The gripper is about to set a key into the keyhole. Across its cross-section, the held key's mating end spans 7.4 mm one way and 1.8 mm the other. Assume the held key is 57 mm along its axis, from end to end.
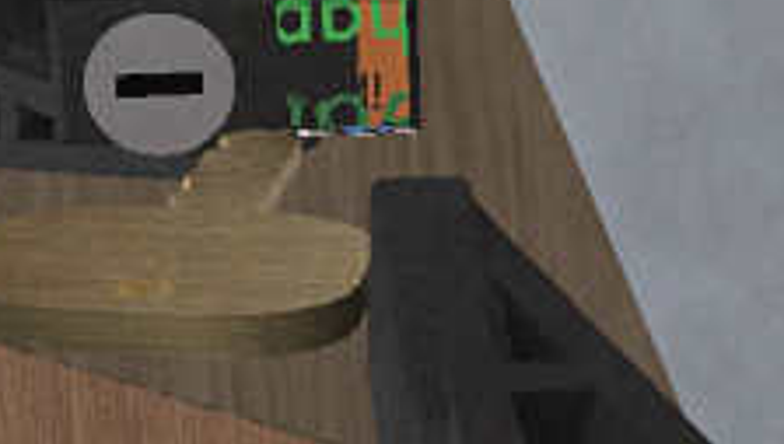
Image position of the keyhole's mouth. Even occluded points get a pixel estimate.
(159, 84)
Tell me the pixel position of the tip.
(262, 140)
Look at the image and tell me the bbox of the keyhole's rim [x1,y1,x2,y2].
[114, 70, 204, 98]
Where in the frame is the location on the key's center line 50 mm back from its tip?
(147, 301)
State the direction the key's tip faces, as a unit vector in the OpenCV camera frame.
[0.14, -0.13, 0.98]
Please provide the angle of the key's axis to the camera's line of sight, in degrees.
15°
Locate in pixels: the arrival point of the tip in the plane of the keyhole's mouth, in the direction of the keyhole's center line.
(263, 78)
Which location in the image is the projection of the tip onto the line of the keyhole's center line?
(151, 146)
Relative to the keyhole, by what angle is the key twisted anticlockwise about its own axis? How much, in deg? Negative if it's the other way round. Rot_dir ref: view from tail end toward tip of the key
-2
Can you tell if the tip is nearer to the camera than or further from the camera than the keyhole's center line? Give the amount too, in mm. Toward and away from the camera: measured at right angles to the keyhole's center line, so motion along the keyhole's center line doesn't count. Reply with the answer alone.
Nearer, 1 mm
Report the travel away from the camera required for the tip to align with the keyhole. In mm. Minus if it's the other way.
+1
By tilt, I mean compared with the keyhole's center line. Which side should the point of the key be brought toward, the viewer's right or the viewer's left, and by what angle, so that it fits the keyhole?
The viewer's left, 9°
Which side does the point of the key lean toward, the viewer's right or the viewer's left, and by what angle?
The viewer's right, 9°
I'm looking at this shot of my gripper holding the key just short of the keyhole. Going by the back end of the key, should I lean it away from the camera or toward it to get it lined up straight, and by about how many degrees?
Away from the camera, 8°
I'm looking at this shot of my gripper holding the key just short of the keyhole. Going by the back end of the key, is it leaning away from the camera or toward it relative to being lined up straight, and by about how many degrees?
Toward the camera, 8°
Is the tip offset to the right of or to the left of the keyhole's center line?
Right
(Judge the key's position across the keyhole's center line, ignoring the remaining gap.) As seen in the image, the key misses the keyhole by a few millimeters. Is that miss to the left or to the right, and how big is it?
To the right, 9 mm
